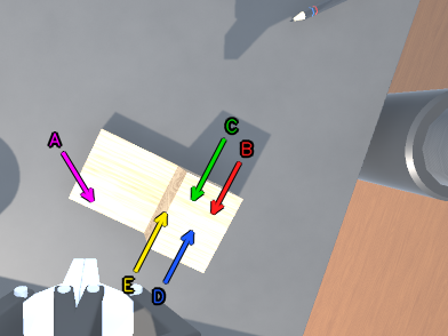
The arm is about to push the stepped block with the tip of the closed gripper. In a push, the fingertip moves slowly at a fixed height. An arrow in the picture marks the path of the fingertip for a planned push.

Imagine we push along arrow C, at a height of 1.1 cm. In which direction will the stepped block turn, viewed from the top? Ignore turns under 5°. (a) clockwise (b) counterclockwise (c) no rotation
a
